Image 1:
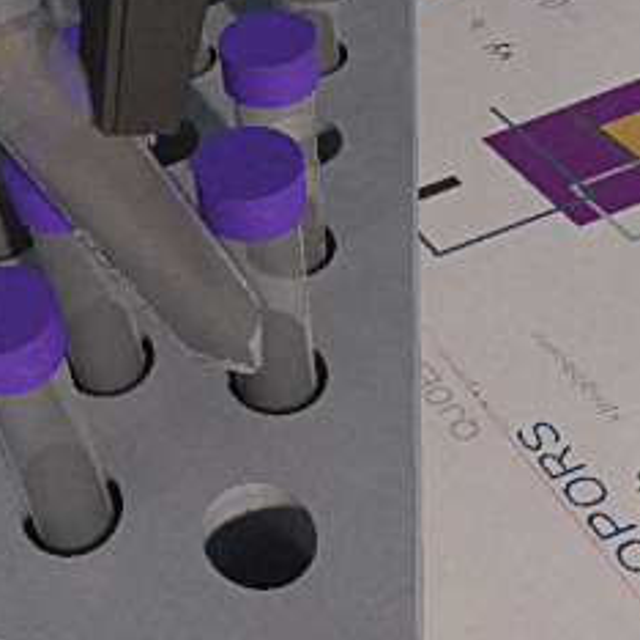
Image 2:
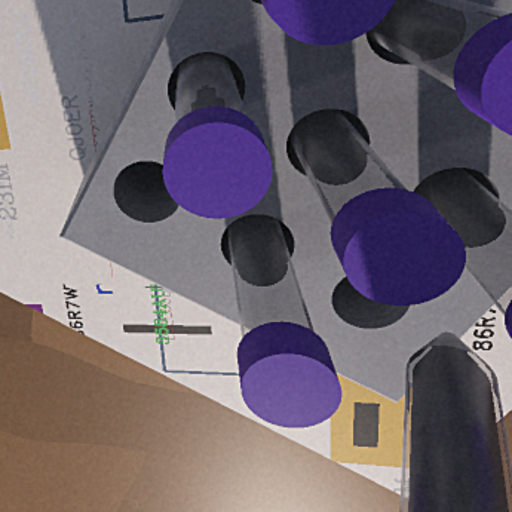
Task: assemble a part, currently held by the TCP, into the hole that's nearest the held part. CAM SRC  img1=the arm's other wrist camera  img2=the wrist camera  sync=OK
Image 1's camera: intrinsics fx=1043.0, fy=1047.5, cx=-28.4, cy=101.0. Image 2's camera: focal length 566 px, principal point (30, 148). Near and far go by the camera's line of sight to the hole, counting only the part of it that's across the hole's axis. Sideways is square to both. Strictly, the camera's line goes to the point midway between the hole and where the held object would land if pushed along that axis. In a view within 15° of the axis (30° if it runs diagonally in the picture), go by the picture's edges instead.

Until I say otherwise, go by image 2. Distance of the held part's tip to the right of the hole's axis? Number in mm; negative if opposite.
8.7
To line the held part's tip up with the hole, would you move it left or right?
Left
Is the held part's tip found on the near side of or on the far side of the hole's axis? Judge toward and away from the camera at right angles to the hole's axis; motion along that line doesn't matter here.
Near side
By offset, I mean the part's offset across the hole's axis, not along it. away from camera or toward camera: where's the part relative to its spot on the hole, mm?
toward camera, 5.5 mm
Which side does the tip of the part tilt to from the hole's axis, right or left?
Right
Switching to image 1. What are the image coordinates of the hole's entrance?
(258, 534)
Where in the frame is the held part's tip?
(250, 363)
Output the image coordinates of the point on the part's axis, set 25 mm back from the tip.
(164, 255)
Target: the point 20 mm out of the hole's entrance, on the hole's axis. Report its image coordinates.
(243, 450)
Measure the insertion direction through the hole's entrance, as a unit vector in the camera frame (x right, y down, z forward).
[0.25, 0.77, 0.59]
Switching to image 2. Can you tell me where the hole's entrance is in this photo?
(370, 299)
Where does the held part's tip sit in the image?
(448, 339)
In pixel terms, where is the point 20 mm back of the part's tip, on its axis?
(452, 418)
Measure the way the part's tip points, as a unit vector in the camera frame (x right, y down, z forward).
[0.54, -0.32, 0.78]
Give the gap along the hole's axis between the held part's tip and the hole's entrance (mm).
24.1 mm
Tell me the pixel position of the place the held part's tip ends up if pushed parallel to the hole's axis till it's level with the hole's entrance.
(401, 265)
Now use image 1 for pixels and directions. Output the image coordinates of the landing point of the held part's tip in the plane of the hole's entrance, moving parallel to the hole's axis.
(266, 468)
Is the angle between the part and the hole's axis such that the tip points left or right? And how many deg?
Right, 18°
